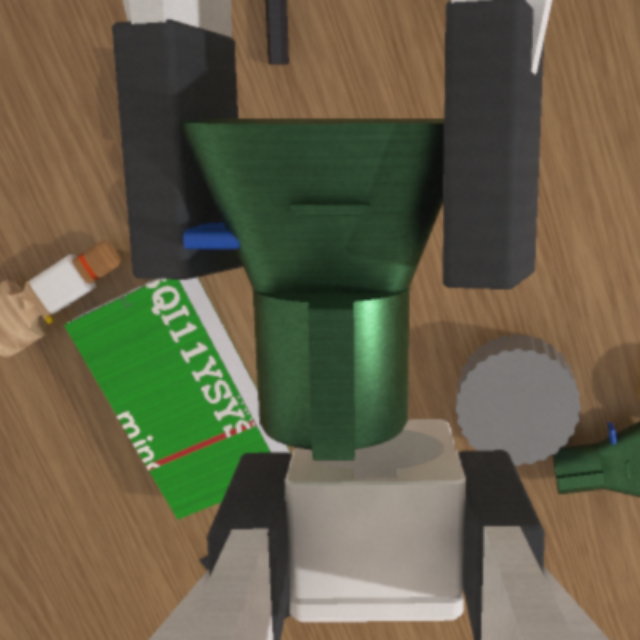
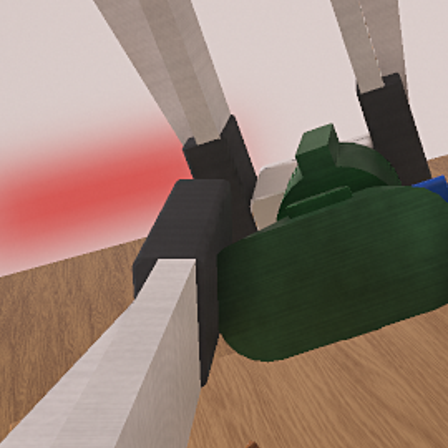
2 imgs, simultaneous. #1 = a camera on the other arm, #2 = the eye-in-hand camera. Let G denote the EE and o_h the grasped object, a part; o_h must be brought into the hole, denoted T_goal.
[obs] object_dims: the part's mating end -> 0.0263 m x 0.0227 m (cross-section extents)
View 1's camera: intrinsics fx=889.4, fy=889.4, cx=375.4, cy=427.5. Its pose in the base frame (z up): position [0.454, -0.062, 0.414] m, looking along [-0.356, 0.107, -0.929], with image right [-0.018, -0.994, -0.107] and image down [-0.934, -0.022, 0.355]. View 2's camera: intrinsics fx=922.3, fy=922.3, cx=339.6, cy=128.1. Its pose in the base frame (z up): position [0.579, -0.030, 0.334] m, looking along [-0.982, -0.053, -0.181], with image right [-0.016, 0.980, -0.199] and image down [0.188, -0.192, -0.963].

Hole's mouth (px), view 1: (375, 447)
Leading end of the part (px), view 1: (334, 424)
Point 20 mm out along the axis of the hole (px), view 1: (373, 332)
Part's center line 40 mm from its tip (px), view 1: (329, 149)
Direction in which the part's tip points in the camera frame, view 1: [0.00, 0.93, 0.36]
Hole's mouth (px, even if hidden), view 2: (338, 258)
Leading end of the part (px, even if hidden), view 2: (344, 197)
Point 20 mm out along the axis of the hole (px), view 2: (338, 300)
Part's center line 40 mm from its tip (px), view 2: (337, 267)
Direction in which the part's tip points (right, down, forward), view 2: [0.03, -0.19, 0.98]
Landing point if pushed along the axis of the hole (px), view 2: (344, 183)
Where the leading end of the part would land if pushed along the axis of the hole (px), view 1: (335, 477)
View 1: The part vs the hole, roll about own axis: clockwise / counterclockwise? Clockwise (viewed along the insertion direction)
Counterclockwise
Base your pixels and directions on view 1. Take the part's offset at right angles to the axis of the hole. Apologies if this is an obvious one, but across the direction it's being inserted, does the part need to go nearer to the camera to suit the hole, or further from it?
further
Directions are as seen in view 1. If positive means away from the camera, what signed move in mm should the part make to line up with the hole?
+15.0 mm
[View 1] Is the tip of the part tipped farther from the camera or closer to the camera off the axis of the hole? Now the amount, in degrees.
Farther, 5°
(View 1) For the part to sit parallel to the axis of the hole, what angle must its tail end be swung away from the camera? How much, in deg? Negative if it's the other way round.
5
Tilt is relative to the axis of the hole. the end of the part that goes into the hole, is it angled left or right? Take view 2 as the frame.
right
